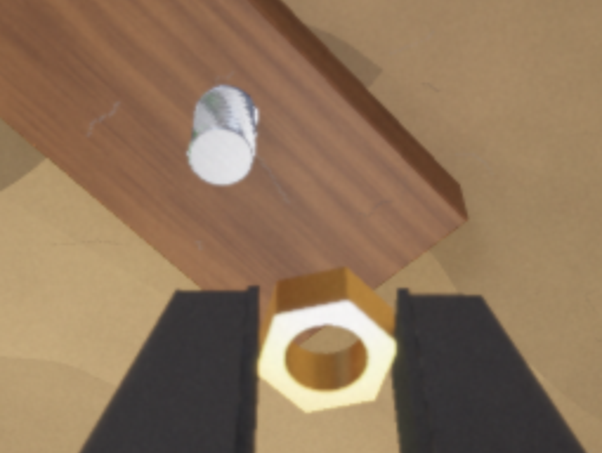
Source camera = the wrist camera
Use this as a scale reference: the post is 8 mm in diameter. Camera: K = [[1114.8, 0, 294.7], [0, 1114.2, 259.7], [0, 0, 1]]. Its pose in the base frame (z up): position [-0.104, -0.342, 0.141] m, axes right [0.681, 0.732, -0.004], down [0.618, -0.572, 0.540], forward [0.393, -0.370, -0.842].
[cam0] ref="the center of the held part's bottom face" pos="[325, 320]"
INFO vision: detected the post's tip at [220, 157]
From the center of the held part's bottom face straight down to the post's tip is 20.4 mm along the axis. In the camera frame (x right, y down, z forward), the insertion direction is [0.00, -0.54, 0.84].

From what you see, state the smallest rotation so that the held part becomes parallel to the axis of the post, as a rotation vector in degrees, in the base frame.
[0, 0, 0]
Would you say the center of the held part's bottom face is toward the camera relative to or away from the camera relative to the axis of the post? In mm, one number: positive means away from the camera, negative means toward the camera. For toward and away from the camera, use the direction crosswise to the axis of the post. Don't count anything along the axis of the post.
8
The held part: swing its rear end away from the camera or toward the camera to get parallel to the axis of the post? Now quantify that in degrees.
0 deg
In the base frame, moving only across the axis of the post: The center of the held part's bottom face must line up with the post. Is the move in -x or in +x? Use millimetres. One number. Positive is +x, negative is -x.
-15
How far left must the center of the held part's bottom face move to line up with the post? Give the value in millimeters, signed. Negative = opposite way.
13
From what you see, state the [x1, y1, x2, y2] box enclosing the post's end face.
[188, 128, 252, 185]
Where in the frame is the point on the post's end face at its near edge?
[221, 128]
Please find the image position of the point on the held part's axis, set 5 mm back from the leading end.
[326, 348]
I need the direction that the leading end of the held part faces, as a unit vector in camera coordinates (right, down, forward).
[0.00, -0.54, 0.84]
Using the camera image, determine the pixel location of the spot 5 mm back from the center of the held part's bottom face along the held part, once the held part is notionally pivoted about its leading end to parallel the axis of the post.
[326, 348]
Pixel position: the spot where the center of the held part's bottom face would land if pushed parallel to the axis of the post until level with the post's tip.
[321, 223]
